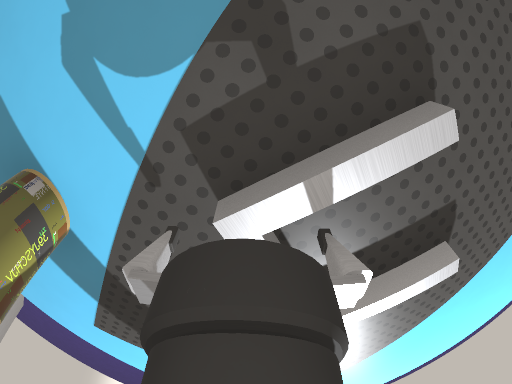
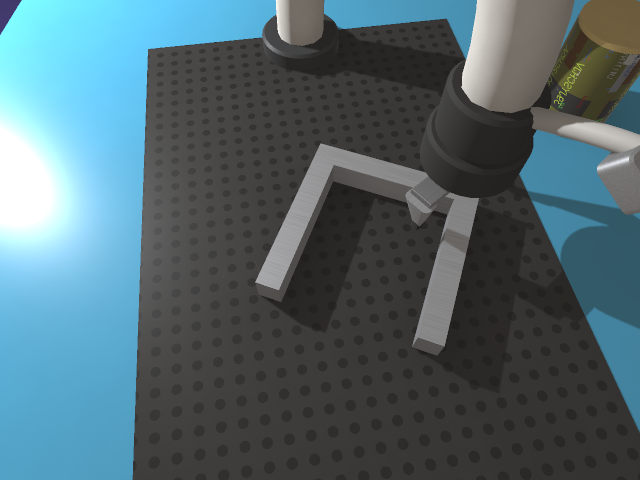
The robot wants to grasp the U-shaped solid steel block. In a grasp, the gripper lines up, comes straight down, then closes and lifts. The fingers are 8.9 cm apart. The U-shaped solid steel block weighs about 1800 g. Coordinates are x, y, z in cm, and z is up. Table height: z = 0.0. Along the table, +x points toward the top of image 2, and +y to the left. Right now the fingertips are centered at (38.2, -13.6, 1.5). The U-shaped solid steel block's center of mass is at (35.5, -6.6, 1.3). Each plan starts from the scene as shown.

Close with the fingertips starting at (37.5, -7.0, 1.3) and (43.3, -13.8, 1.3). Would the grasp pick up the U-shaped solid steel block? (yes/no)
no

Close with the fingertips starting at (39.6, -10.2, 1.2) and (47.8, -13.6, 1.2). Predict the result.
A finger hits the U-shaped solid steel block on the way in.
